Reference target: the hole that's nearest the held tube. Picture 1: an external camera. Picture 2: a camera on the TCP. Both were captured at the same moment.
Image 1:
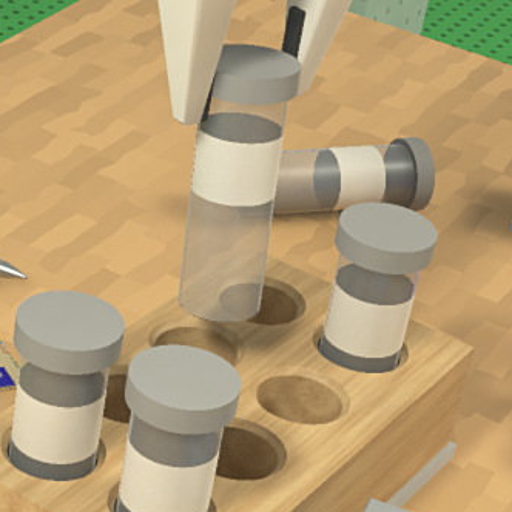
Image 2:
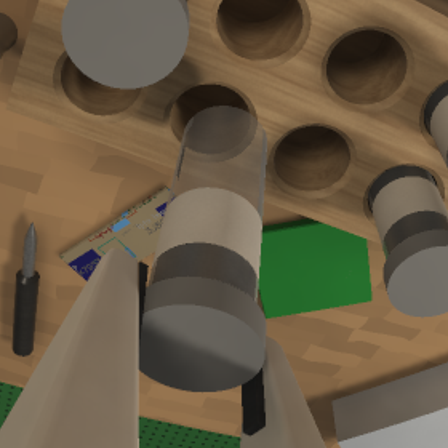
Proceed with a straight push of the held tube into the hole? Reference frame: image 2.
No. Tilt the held tube's back end 5° to the right and 3° nearer to the camera, pivoting on its leading end. Shift the held tube 4.4 mm to the left and 4.4 mm further from the camera. Then guide it straight in.
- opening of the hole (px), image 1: [197, 344]
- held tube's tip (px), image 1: [218, 306]
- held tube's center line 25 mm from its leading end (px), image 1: [228, 226]
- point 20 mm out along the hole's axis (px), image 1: [207, 287]
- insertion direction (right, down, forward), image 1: [-0.09, 0.83, 0.55]
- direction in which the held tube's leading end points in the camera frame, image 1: [-0.06, 0.89, 0.45]
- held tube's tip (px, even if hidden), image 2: [225, 139]
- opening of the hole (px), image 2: [210, 123]
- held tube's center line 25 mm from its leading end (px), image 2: [217, 196]
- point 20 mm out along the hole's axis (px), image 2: [209, 158]
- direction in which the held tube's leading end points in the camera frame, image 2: [0.10, -0.64, 0.76]
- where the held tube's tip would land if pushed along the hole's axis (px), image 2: [224, 110]
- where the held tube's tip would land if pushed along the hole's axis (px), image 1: [209, 355]
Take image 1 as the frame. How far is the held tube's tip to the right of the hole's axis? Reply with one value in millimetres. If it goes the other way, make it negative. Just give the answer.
+4.1
